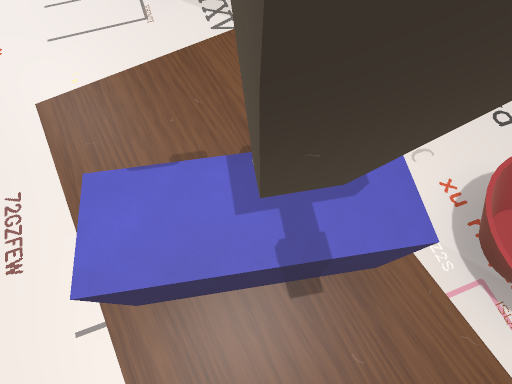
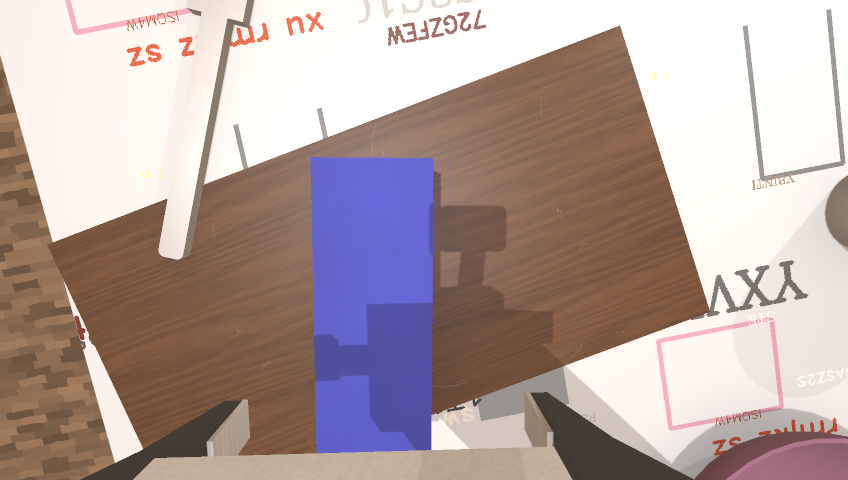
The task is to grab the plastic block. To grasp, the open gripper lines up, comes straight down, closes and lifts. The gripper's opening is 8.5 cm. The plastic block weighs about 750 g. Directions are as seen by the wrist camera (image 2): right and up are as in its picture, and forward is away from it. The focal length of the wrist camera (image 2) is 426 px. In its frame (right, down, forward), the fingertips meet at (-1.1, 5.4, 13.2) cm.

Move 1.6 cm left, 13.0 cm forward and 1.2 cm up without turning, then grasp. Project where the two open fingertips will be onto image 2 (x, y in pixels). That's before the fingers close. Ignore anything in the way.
(310, 309) and (448, 306)

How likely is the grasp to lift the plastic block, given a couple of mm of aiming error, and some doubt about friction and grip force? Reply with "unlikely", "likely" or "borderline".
likely
